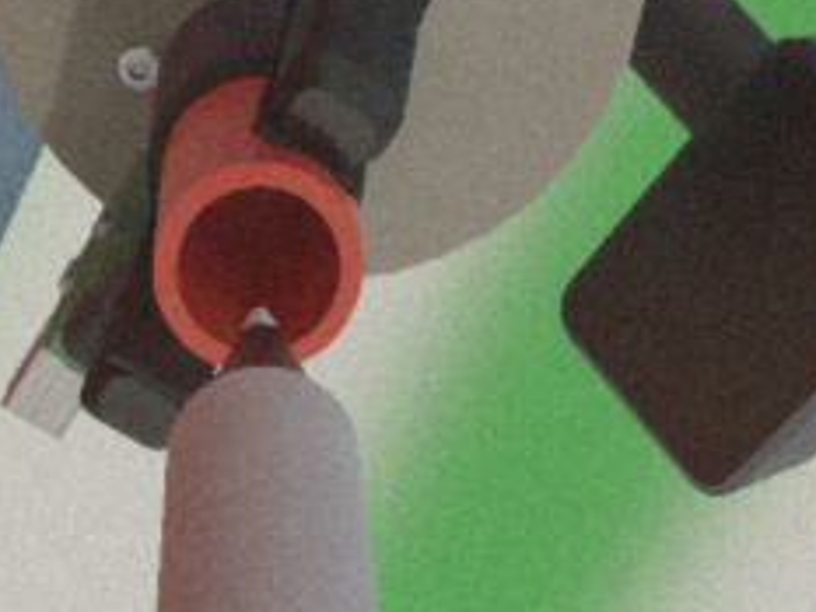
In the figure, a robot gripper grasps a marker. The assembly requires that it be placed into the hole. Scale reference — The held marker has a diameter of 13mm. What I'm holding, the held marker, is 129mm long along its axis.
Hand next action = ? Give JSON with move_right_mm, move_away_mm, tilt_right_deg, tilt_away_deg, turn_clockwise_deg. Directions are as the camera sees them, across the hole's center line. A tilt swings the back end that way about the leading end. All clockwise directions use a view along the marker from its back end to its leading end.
{"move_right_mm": 0.0, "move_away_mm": 0.1, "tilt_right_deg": 0, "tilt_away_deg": 0, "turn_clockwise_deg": 0}
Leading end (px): (259, 315)
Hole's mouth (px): (258, 270)
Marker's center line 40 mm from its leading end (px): (264, 540)
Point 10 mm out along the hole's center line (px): (259, 313)
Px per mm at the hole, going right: 12.3
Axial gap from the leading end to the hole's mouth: 10.7 mm
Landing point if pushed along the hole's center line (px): (258, 269)
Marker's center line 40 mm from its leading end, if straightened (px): (264, 539)
